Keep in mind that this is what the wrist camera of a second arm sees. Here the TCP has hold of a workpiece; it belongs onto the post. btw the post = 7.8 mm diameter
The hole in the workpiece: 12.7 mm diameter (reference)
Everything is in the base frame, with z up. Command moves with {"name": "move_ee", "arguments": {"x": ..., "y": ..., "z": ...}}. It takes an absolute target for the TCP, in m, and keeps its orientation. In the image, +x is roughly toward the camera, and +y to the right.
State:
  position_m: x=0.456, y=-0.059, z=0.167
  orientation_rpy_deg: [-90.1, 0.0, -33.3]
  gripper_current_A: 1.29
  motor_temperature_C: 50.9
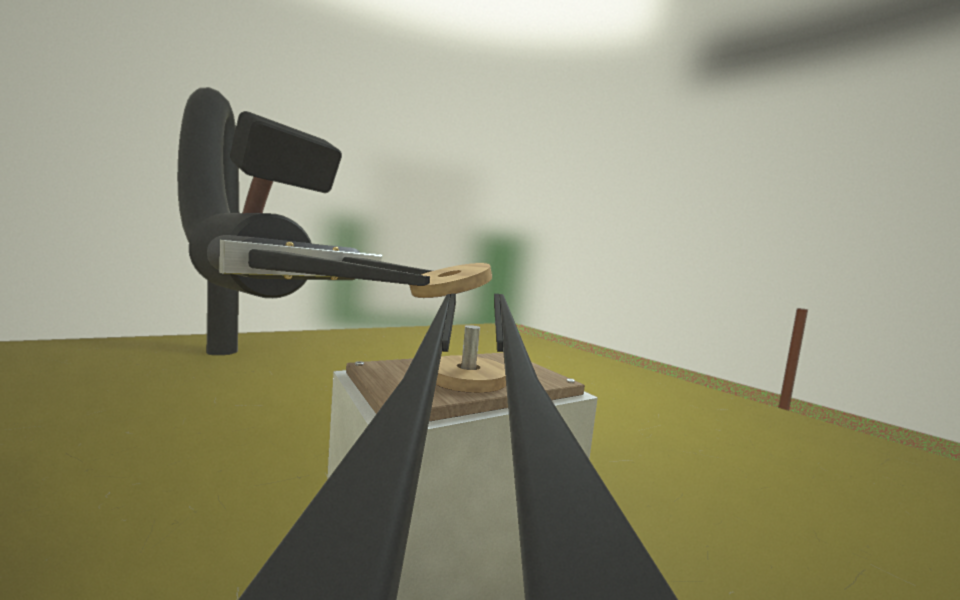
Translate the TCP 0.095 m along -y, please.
{"name": "move_ee", "arguments": {"x": 0.456, "y": -0.154, "z": 0.167}}

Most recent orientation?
[-90.1, 0.0, -33.3]
